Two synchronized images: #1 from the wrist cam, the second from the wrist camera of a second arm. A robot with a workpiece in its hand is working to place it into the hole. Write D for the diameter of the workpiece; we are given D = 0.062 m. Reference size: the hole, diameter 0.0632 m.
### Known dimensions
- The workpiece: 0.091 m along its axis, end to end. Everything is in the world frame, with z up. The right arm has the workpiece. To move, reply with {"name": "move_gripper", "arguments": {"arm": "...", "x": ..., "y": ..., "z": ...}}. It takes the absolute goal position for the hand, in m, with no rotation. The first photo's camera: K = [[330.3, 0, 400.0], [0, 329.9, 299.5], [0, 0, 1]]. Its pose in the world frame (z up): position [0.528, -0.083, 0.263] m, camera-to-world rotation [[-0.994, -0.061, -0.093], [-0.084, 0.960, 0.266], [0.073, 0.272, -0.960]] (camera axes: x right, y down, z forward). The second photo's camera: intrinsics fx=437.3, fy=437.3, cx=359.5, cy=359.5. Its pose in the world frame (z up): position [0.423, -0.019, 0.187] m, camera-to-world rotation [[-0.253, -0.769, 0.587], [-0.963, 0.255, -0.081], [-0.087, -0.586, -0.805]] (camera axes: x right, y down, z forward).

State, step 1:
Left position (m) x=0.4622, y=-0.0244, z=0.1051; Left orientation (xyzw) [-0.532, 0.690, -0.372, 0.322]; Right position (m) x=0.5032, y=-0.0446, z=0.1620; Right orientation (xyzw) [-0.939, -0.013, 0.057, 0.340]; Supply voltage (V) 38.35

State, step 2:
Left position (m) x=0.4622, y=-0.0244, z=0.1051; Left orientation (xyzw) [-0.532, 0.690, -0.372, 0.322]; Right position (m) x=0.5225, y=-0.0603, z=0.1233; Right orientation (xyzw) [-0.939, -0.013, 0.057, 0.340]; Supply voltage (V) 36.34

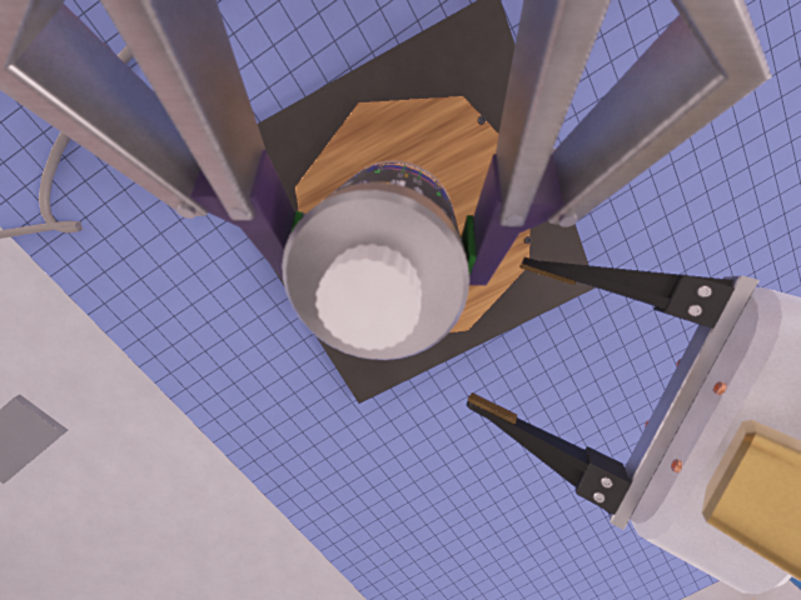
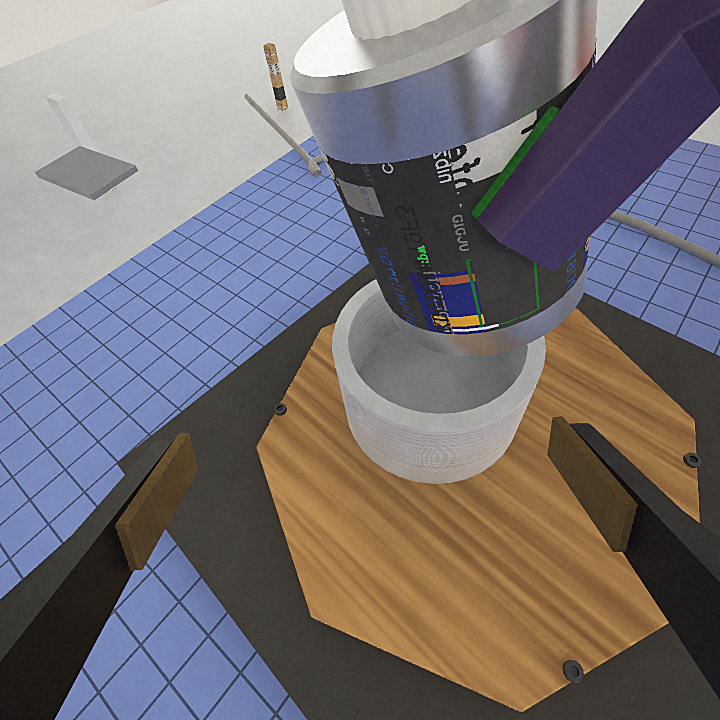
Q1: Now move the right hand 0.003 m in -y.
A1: {"name": "move_gripper", "arguments": {"arm": "right", "x": 0.5225, "y": -0.0633, "z": 0.1233}}
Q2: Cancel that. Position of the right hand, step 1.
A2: x=0.5032, y=-0.0446, z=0.1620
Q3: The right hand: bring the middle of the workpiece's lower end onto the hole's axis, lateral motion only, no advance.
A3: {"name": "move_gripper", "arguments": {"arm": "right", "x": 0.5205, "y": -0.0444, "z": 0.1233}}
